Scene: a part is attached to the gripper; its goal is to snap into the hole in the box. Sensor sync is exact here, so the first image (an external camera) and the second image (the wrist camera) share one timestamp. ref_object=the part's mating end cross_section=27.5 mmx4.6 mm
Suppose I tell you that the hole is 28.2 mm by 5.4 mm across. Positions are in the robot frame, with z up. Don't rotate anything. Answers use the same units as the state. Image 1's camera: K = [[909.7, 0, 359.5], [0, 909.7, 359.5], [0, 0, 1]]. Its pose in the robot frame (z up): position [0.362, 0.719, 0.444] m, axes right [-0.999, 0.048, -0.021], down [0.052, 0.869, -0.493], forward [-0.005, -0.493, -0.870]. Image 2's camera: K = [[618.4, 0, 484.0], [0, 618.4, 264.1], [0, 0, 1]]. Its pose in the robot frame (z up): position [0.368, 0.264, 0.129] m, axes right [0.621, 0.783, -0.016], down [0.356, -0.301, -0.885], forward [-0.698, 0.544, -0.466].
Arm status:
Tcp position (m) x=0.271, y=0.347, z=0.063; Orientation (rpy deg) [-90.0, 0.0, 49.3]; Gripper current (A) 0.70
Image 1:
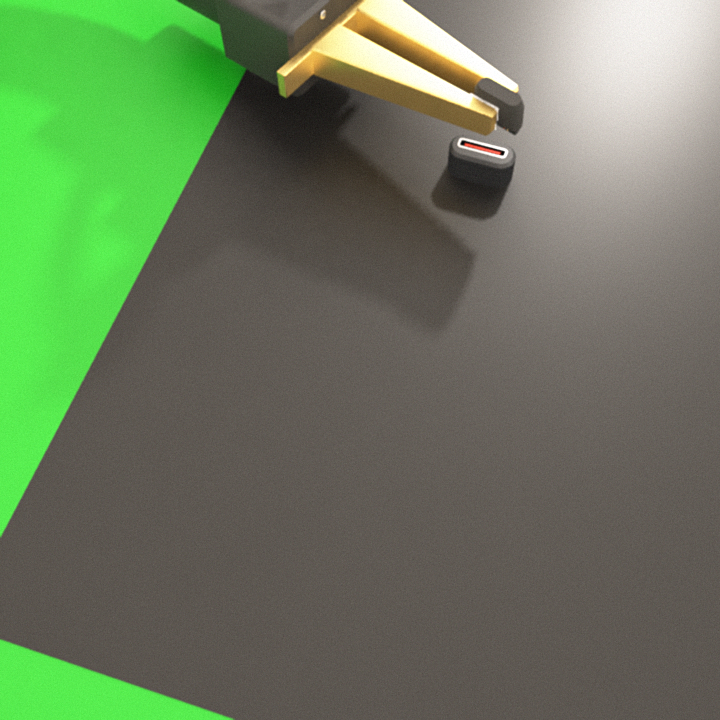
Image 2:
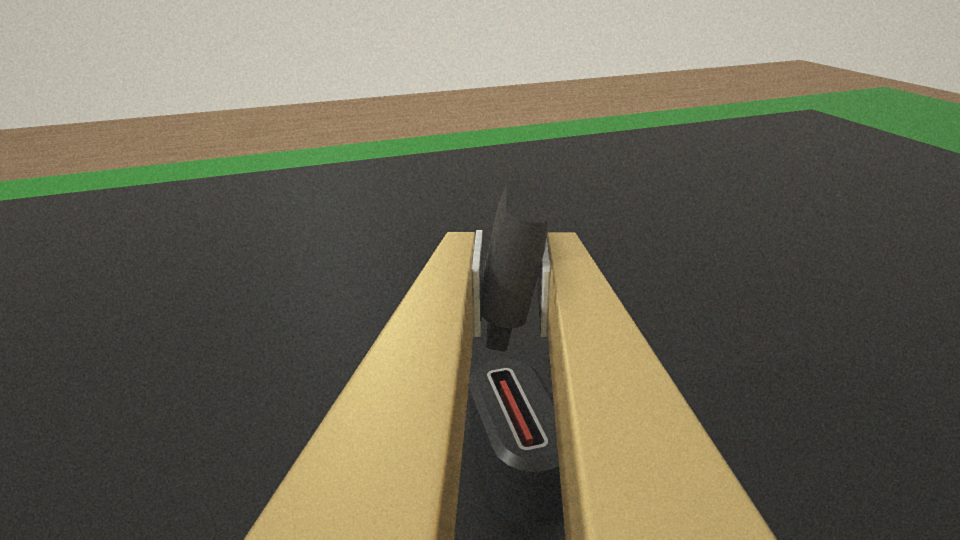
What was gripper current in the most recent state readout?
0.70 A
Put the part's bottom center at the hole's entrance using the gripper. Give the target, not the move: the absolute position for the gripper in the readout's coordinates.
x=0.278, y=0.347, z=0.041
